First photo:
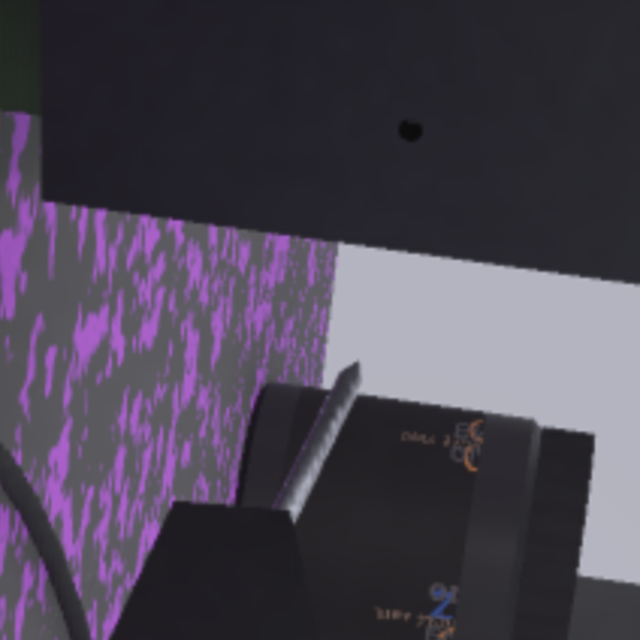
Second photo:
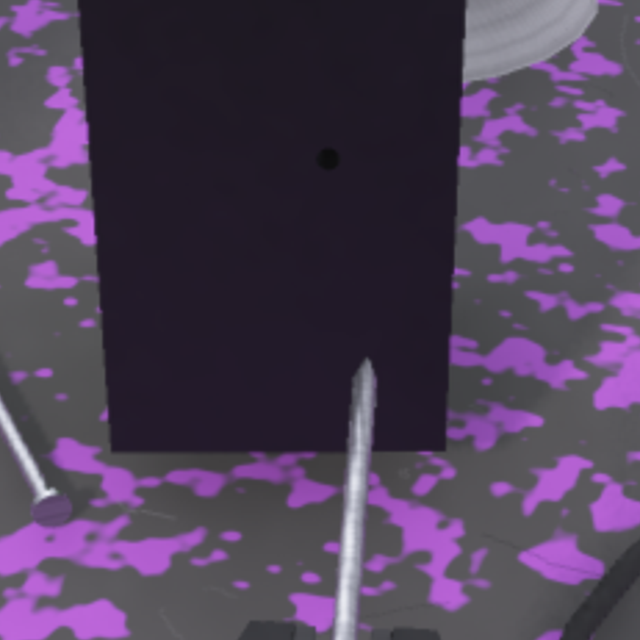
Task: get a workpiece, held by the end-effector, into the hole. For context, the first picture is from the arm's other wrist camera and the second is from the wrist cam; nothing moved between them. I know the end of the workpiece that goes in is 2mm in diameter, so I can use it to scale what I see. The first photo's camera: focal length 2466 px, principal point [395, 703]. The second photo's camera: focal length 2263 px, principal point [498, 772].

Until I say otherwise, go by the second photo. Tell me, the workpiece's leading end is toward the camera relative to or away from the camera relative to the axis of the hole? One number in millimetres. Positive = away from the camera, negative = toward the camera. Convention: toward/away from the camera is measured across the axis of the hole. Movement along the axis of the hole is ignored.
0.1
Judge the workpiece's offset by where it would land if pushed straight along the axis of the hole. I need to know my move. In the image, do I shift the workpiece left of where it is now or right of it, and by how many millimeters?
Left of it, 2.1 mm
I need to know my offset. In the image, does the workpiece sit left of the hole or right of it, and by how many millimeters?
Right of it, 2.1 mm
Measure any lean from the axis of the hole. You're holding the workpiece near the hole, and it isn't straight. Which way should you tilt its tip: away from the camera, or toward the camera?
away
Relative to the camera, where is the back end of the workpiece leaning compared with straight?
Away from the camera
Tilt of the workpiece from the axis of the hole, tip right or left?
right
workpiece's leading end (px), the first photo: [357, 362]
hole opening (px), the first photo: [410, 130]
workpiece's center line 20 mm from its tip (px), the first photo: [298, 483]
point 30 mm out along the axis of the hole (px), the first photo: [367, 304]
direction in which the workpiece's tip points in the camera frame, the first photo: [0.21, -0.56, 0.80]
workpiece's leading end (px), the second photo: [366, 359]
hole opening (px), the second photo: [328, 159]
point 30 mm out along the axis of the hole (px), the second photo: [339, 324]
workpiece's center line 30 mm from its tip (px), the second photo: [347, 603]
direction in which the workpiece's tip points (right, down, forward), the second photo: [0.01, -0.75, 0.67]
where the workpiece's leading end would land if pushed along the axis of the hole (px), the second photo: [349, 158]
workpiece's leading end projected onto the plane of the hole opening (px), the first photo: [409, 150]
